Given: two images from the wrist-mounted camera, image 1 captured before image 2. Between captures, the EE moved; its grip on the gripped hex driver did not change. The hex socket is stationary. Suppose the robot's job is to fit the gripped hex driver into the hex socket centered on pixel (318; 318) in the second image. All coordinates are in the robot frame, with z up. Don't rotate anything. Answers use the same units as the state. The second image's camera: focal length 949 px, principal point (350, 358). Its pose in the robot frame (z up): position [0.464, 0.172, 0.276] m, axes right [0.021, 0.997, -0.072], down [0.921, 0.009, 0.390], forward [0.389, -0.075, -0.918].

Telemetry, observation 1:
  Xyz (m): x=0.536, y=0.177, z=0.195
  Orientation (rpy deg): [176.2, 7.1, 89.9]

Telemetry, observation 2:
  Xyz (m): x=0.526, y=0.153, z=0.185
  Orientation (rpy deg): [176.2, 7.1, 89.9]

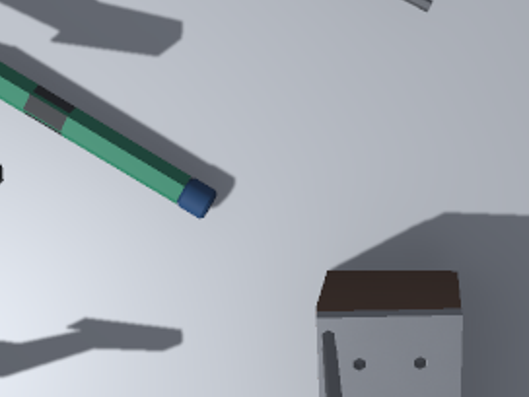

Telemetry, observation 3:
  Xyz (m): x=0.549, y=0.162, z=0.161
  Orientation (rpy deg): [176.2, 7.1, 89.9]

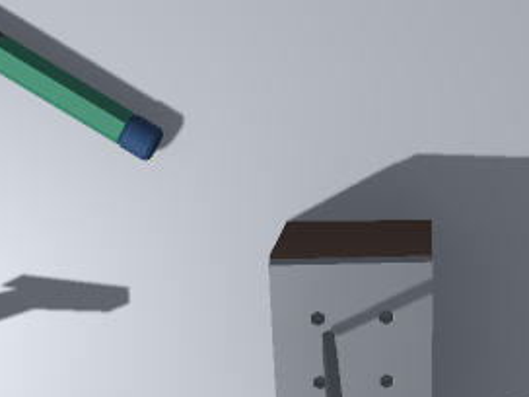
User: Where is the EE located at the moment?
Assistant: x=0.549, y=0.162, z=0.161

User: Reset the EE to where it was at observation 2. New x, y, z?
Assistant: x=0.526, y=0.153, z=0.185

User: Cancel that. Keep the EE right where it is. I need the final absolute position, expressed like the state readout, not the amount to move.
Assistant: x=0.549, y=0.162, z=0.161
